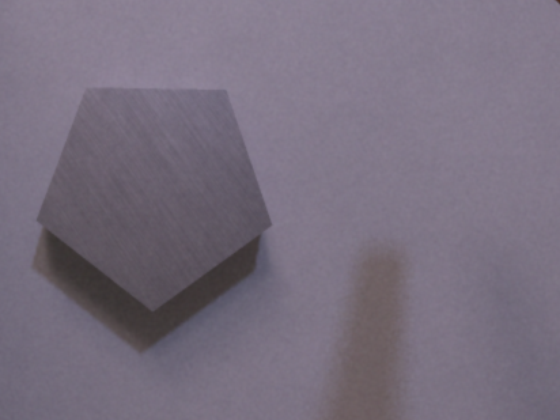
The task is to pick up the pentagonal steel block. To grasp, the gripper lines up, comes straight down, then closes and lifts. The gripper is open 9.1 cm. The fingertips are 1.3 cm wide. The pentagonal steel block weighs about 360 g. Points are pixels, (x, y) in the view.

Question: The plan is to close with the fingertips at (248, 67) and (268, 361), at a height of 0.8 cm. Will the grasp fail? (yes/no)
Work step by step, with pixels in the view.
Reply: Way in: clear.
The fingers overlap it by 0.6 cm from their tips.
They meet a corner or a slope.
That's too steep for friction to hold.
Answer: yes
